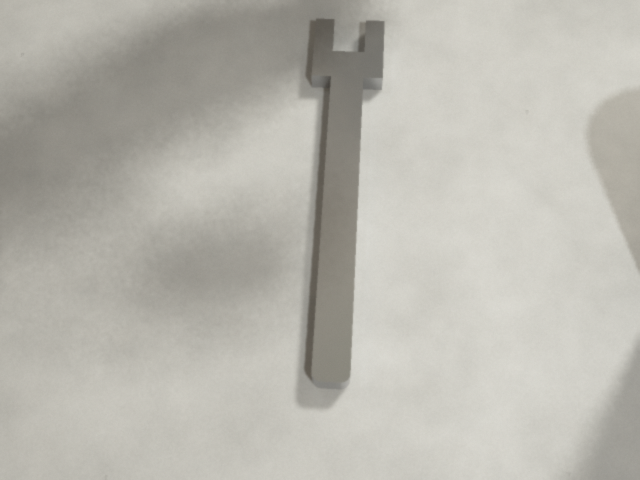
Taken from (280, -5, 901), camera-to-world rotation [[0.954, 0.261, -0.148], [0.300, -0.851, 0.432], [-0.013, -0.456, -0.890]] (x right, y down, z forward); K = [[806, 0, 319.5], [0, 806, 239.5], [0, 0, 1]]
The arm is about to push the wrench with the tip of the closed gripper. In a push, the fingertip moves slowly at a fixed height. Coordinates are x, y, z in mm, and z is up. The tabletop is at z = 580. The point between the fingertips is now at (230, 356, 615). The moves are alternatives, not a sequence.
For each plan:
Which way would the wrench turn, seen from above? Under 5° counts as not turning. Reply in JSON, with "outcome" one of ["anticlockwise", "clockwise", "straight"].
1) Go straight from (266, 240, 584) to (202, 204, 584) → {"outcome": "anticlockwise"}
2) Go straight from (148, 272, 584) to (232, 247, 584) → {"outcome": "clockwise"}
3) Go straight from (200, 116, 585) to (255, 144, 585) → {"outcome": "anticlockwise"}
